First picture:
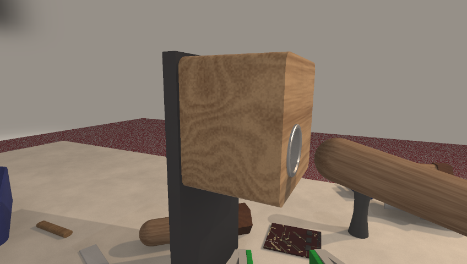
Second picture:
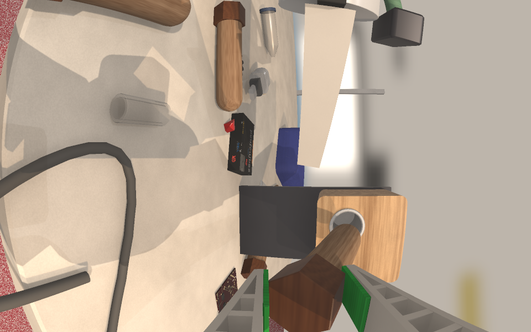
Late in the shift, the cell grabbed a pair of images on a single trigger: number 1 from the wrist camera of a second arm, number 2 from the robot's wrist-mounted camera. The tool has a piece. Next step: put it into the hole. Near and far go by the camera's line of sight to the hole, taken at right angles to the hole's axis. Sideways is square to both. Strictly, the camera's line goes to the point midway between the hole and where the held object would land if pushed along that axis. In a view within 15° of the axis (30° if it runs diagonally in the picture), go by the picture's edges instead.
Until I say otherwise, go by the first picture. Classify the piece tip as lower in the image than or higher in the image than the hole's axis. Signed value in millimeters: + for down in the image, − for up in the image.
-0.9
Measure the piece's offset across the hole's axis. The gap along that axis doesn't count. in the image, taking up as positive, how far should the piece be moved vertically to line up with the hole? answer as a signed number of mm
-0.9 mm
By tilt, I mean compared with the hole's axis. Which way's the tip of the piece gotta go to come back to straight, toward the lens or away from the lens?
Away
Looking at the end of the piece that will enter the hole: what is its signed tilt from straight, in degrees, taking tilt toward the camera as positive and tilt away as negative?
3°
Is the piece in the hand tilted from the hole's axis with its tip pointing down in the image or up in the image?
Up
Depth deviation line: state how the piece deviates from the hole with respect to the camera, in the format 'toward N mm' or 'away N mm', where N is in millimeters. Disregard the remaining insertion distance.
away 5.2 mm
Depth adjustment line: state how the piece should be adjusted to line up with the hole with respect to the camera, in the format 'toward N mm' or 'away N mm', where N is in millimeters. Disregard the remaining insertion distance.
toward 5.2 mm
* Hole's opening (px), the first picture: (296, 150)
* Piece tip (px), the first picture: (315, 151)
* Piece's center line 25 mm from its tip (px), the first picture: (358, 167)
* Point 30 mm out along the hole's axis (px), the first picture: (350, 157)
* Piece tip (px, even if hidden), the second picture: (347, 235)
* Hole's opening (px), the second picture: (347, 226)
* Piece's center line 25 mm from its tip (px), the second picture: (342, 244)
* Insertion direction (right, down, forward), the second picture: [0.25, 0.01, 0.97]
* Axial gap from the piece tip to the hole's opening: 10.8 mm
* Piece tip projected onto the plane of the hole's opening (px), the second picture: (346, 232)
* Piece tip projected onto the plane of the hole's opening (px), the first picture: (298, 149)
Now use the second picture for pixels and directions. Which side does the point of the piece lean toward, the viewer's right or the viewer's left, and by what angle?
The viewer's right, 13°
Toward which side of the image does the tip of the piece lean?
Right
